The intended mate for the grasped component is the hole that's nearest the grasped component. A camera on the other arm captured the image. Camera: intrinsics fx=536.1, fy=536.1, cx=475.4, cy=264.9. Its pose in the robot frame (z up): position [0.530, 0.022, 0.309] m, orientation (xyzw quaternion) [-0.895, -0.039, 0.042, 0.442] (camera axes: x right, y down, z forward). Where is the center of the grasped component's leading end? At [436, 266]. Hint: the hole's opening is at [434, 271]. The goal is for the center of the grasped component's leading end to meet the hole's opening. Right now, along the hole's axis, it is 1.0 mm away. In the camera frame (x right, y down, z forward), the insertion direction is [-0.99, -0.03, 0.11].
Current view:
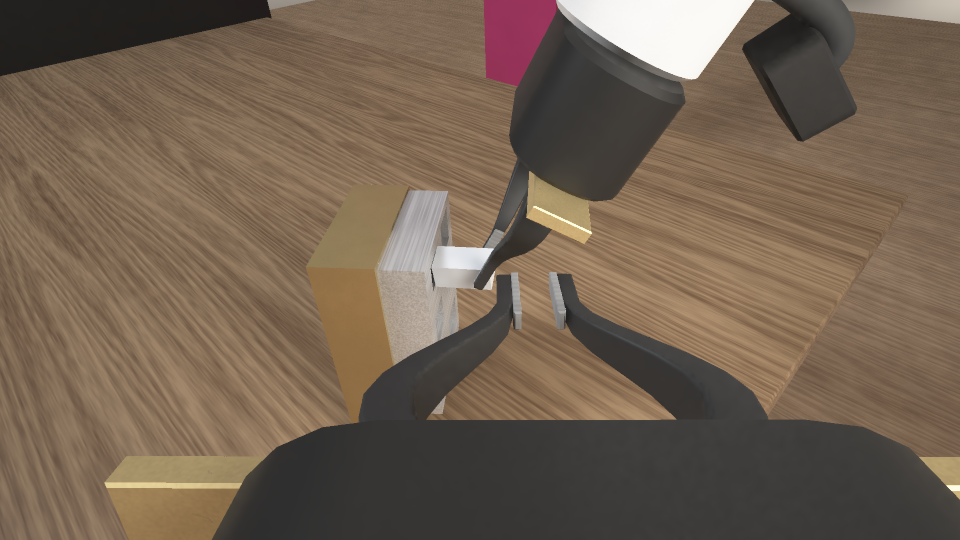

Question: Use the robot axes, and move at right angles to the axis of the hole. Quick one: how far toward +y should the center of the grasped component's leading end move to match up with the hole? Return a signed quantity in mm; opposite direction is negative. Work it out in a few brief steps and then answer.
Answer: Move toward the bottom of the picture ≈ 2.8 mm, along [0.00, -0.62, -0.79]
Move further from the camera ≈ -1.0 mm, along [0.00, 0.79, -0.62]
y: 2.8 × -0.62 + -1.0 × 0.79 = -2.5 mm
Final answer: -2.5
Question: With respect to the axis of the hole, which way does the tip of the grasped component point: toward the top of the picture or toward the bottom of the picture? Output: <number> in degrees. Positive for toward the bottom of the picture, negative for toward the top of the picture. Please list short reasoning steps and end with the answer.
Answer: Tip at [436, 266]
20 mm back along its center line: [471, 268]
If it were straight, that would be at [472, 267]
The difference has a component of 0.7 px toward the bottom of the picture
At about 1.81 px/mm, that's 0.7 / 1.81 = 0.4 mm
Its back end leans asin(0.4 / 20) = 1° that way, so its tip points toward the top of the picture
Final answer: -1
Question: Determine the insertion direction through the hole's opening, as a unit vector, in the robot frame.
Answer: [-1.00, 0.00, 0.00]
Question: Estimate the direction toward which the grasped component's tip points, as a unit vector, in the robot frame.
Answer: [-1.00, 0.07, -0.03]
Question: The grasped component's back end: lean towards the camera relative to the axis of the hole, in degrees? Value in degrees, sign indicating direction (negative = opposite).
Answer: +4
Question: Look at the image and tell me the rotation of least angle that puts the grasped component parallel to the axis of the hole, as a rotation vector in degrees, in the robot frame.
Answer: [0, 2, 4]
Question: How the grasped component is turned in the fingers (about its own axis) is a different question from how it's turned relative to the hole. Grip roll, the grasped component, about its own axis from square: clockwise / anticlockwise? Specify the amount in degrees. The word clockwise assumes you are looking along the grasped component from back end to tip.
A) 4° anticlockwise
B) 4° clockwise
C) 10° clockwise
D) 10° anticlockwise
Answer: D
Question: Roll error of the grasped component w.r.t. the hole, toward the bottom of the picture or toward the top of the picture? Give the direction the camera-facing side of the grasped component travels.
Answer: down
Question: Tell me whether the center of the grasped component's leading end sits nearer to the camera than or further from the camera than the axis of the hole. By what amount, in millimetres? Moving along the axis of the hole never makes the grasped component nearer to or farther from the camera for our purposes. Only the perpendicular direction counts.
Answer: Hard to tell from this view: somewhere between 7.0 mm nearer and 6.0 mm further. A closer look or another angle would help.
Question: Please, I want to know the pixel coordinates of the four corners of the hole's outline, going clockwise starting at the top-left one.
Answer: [435, 250], [438, 273], [433, 291], [430, 268]
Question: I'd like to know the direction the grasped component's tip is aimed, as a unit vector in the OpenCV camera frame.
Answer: [-0.98, -0.05, 0.18]
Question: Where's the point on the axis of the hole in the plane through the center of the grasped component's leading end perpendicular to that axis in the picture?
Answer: [436, 271]
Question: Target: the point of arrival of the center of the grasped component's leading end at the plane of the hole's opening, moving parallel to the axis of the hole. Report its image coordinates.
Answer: [434, 266]
